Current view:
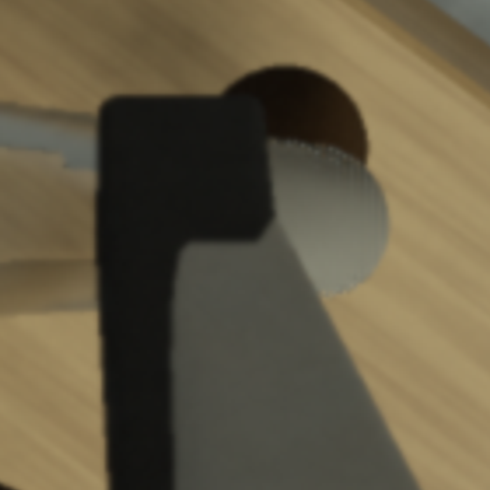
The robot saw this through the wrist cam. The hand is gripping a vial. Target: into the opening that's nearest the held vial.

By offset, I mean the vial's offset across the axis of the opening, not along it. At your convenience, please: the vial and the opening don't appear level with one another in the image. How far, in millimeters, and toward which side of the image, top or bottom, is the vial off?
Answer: Toward the bottom, 1.3 mm
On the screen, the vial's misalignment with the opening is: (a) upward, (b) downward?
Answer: (b) downward
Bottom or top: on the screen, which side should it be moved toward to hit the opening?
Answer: top
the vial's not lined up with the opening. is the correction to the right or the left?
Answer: to the left
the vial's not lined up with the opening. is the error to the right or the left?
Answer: to the right
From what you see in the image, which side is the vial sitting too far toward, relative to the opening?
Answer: The right
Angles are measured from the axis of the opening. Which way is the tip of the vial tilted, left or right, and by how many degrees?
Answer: Right, 19 degrees
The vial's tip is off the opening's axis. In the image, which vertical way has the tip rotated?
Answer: Down
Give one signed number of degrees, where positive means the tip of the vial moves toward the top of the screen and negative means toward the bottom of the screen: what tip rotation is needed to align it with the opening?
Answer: 14
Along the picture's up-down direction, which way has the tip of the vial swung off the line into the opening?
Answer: Downward
